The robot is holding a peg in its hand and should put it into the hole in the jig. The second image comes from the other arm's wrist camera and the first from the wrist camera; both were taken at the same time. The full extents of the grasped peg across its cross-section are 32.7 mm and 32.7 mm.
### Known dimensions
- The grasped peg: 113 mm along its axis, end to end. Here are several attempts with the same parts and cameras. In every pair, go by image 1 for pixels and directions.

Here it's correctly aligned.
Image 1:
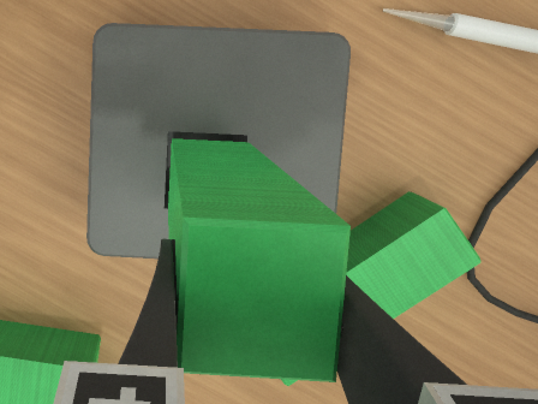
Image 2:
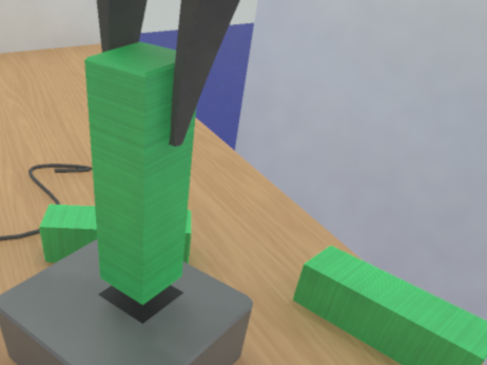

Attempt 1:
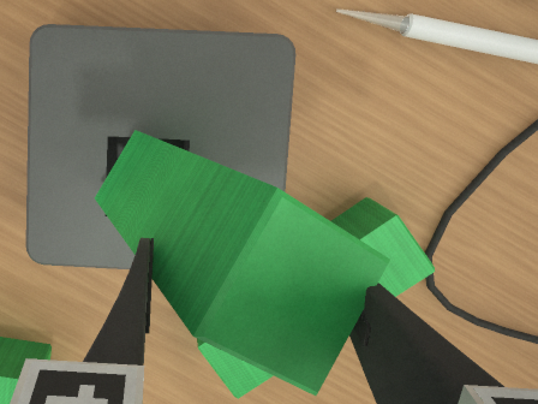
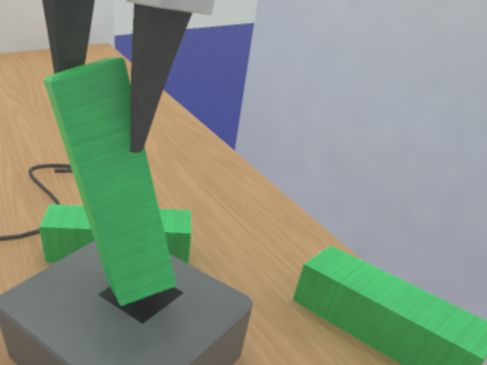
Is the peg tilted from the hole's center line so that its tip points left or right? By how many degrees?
left, 18°

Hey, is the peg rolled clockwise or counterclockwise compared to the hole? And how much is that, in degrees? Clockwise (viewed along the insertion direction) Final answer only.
clockwise, 30°

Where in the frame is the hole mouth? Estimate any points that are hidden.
(146, 178)

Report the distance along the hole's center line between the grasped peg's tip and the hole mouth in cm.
0.66 cm

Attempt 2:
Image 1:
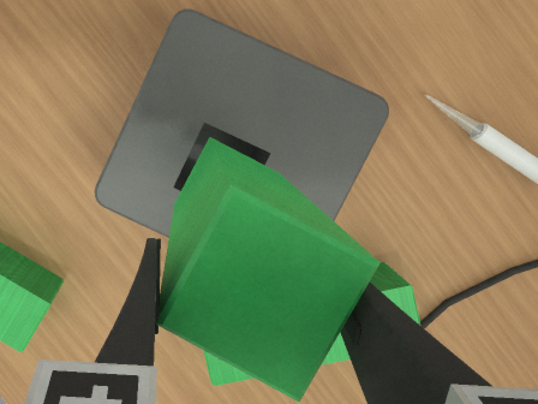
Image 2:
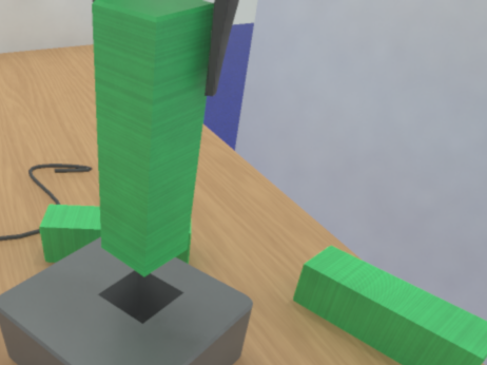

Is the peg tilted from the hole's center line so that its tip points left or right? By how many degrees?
right, 2°

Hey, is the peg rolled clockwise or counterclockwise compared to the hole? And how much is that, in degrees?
clockwise, 2°

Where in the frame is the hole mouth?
(221, 170)

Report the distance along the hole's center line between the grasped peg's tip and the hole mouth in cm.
2.95 cm
